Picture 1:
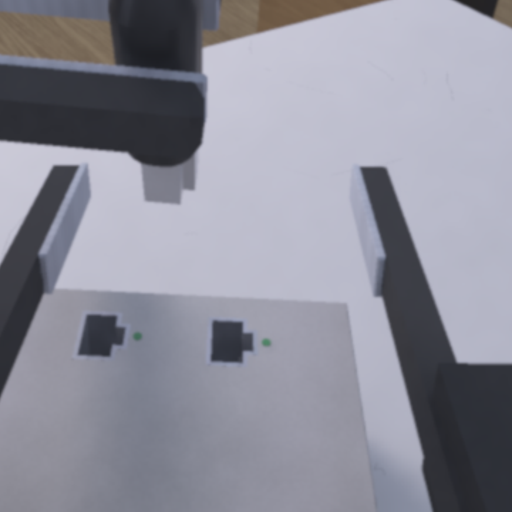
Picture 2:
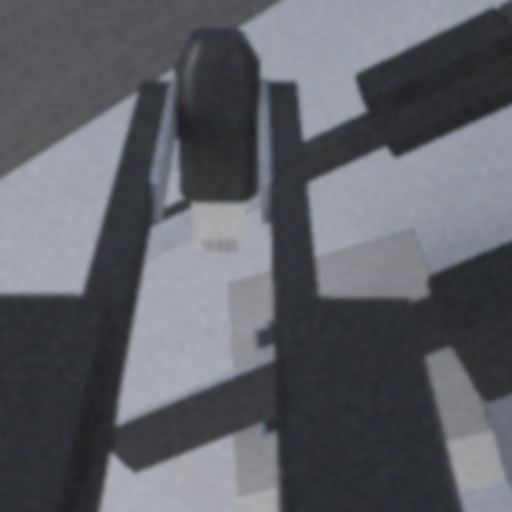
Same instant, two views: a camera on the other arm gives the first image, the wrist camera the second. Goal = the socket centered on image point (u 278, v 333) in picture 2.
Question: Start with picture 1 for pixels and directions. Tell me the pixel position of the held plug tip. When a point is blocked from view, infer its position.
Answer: [166, 177]
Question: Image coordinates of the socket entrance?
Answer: [227, 341]
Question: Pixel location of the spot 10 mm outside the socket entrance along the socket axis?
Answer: [230, 308]
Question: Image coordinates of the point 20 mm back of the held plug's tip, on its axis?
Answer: [163, 107]
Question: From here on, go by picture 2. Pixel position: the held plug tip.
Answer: [220, 245]
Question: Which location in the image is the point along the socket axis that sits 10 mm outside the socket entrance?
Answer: [267, 305]
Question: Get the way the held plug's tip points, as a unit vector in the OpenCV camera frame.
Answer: [0.00, 0.88, 0.47]
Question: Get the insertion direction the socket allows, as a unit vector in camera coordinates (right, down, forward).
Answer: [0.33, 0.83, 0.45]
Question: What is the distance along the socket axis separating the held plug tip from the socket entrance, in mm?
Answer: 41.8
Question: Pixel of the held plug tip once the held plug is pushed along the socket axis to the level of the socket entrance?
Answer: [276, 372]
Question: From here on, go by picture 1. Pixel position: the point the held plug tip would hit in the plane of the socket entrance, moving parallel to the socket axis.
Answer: [165, 332]
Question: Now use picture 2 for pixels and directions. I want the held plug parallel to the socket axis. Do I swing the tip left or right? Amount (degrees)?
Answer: 18° right
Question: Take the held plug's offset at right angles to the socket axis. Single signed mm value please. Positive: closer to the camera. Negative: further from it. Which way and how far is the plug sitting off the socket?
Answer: 12.8
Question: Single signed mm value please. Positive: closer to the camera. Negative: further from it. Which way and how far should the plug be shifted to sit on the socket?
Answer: -12.8
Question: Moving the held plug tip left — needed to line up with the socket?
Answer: no
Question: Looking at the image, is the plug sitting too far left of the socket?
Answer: Yes
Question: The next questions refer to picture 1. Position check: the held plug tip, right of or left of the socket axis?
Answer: left
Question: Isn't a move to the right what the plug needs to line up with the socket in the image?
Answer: Yes
